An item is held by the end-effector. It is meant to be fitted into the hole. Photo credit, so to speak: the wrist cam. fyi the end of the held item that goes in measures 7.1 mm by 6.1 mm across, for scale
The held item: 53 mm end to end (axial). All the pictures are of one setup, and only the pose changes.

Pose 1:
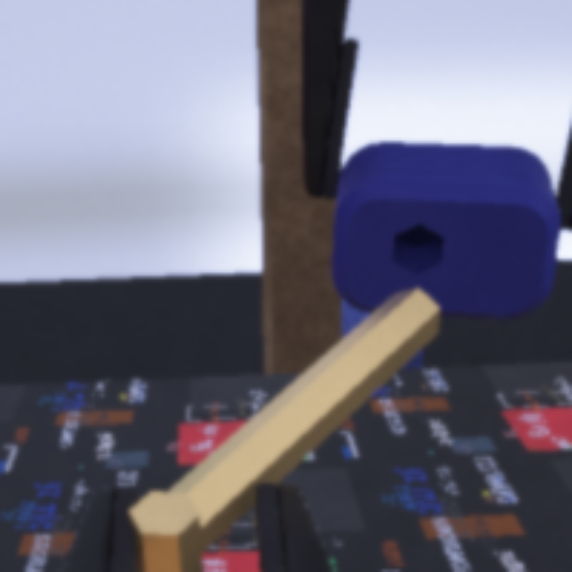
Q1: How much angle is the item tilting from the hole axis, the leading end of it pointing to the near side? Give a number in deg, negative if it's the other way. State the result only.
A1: 4
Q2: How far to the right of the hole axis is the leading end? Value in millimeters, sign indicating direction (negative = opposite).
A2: 0.0
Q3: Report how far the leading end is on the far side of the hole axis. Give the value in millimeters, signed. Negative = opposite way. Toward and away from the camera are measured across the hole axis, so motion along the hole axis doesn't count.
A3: 0.0
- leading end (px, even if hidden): (418, 311)
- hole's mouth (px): (417, 249)
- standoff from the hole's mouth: 17.6 mm

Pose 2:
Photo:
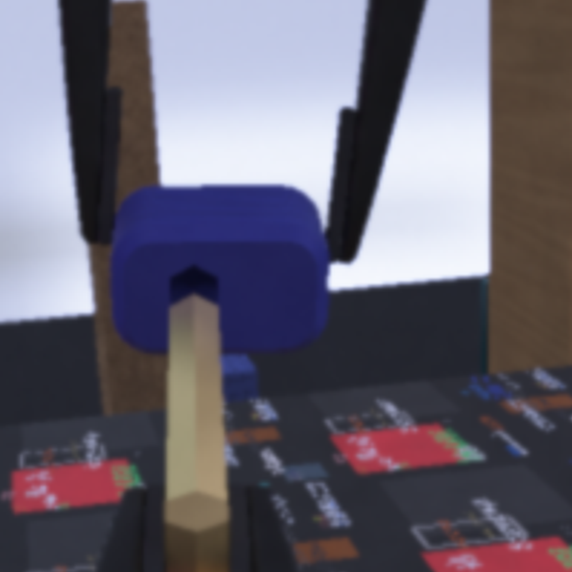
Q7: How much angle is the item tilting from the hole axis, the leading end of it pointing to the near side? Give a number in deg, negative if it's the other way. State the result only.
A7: 0
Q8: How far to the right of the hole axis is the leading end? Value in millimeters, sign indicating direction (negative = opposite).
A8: 0.0
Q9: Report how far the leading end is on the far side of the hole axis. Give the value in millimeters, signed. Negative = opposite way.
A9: 0.0
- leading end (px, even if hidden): (194, 317)
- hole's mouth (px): (193, 290)
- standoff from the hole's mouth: 8.4 mm

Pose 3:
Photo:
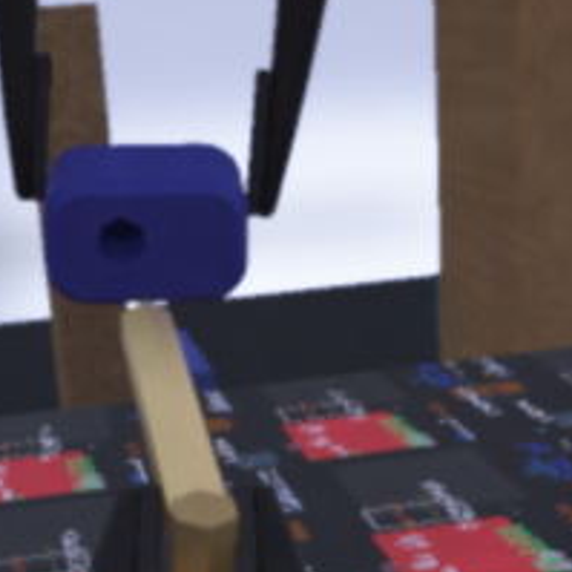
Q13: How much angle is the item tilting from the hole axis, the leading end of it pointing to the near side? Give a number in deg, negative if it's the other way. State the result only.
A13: -1
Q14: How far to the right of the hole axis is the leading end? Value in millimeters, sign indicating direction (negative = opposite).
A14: 3.2
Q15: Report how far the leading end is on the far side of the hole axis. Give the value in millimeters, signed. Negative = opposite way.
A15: 1.4
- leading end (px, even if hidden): (145, 323)
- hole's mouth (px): (121, 241)
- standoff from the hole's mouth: 23.6 mm
